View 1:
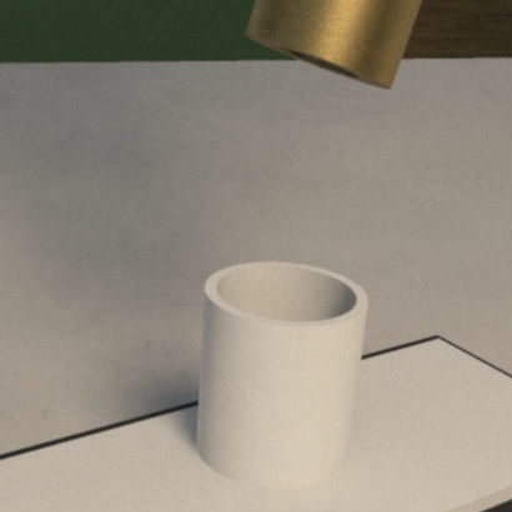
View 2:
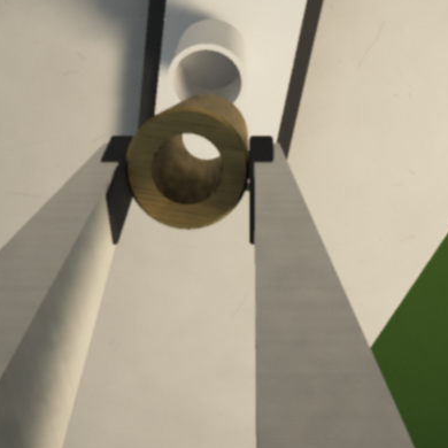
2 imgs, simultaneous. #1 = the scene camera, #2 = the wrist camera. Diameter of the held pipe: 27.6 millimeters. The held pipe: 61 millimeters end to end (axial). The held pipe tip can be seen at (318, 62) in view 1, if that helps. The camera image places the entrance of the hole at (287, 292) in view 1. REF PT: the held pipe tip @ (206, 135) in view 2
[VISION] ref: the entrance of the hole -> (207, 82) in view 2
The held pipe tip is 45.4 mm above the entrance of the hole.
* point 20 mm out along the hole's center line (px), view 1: (295, 194)
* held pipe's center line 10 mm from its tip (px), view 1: (337, 6)
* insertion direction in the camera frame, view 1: [-0.11, 0.86, 0.49]
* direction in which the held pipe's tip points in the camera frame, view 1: [-0.33, 0.92, 0.22]
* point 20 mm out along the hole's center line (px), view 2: (203, 102)
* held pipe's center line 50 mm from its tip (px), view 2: (191, 161)
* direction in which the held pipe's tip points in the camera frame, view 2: [-0.01, -0.10, 0.99]
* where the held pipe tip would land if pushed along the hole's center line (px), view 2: (214, 83)
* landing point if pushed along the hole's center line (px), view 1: (296, 297)

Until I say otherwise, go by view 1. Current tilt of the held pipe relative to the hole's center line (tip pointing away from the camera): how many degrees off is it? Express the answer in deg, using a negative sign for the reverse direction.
-16

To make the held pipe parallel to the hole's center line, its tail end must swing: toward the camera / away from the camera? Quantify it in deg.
toward, 16°

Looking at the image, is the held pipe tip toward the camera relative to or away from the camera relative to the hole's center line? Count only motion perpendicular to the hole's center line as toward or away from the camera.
toward

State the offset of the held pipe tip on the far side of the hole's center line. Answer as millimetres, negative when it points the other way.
-2.3

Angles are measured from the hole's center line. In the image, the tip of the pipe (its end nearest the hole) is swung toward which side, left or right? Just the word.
left

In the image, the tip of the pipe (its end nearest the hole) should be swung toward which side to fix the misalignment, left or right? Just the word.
right
